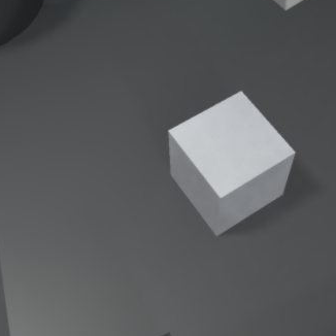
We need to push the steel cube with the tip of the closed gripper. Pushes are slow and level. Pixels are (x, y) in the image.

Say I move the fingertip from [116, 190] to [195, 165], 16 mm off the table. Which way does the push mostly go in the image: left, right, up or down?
right

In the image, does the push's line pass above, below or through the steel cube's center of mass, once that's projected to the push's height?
Above it

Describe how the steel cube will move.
It slides, and turns clockwise by about 15° (seen from above).
